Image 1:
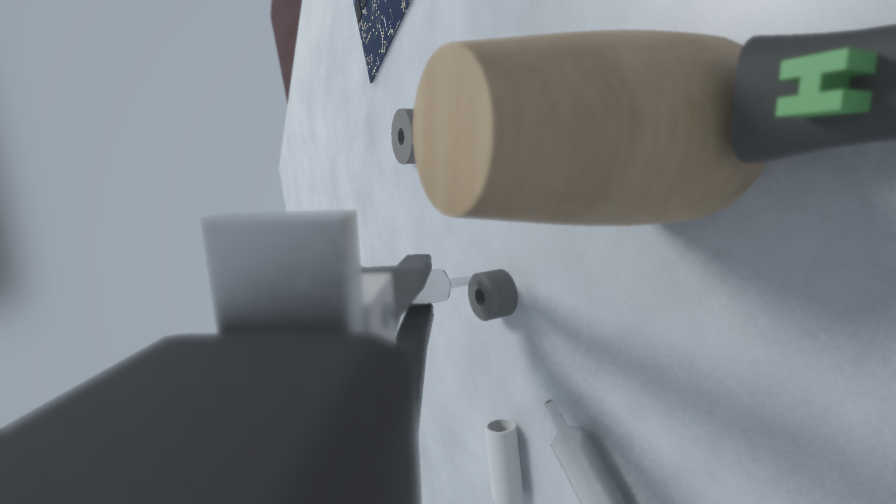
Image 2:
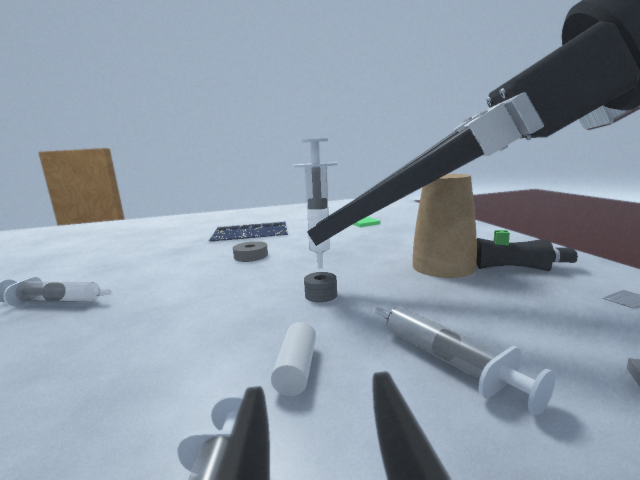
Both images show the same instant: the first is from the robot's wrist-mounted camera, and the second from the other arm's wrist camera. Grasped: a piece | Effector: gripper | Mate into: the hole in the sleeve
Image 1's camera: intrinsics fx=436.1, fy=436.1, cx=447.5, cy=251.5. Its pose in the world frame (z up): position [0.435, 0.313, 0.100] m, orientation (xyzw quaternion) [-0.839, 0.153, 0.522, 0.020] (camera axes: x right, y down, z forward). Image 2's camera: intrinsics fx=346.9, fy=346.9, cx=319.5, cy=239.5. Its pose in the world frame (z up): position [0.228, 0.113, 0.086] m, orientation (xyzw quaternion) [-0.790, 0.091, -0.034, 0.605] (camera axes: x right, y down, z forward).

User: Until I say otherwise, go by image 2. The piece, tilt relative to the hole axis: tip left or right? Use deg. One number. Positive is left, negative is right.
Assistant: 1
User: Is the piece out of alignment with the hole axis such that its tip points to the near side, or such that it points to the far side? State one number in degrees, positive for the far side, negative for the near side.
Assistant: -1
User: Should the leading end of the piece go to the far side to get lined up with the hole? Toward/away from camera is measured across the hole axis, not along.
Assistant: No
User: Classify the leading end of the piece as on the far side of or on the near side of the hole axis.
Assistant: Far side
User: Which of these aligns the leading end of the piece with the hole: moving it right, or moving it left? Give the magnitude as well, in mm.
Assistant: Left, 0.5 mm
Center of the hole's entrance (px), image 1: (479, 297)
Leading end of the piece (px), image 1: (470, 280)
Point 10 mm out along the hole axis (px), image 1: (460, 301)
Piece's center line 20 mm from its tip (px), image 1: (430, 286)
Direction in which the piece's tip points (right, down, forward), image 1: [0.88, -0.11, 0.47]
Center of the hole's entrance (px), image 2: (320, 277)
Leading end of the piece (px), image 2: (320, 267)
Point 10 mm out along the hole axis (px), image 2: (319, 263)
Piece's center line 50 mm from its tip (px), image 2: (317, 195)
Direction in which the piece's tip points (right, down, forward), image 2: [0.04, 0.97, 0.25]
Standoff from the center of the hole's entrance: 3.8 mm
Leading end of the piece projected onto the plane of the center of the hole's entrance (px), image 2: (320, 273)
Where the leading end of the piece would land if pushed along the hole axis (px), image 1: (477, 278)
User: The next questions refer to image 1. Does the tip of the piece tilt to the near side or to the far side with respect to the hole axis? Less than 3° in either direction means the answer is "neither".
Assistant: neither
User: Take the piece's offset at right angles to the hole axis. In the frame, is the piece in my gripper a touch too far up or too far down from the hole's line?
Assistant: up
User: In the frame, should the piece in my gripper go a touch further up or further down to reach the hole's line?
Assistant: down
